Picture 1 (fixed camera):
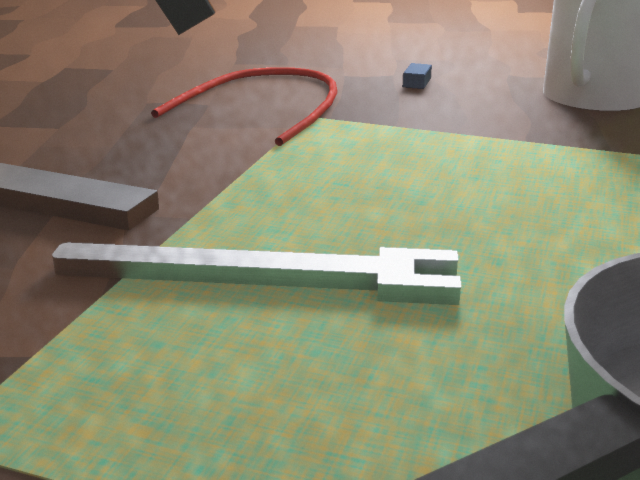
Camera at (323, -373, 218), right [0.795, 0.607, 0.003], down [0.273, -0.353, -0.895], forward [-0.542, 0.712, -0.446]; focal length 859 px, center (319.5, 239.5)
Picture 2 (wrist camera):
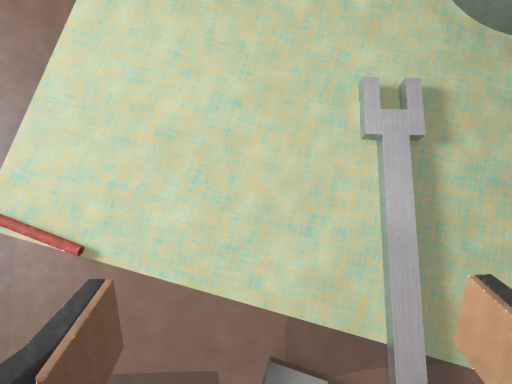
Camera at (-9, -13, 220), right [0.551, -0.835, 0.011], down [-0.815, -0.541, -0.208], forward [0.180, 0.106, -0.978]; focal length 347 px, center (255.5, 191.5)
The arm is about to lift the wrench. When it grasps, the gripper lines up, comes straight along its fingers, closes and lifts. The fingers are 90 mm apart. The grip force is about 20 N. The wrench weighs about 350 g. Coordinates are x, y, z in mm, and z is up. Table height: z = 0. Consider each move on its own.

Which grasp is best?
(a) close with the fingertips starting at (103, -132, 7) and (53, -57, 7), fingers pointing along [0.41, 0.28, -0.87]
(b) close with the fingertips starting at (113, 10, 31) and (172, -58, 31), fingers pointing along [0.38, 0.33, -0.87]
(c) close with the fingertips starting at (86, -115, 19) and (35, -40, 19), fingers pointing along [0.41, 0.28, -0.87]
(a)
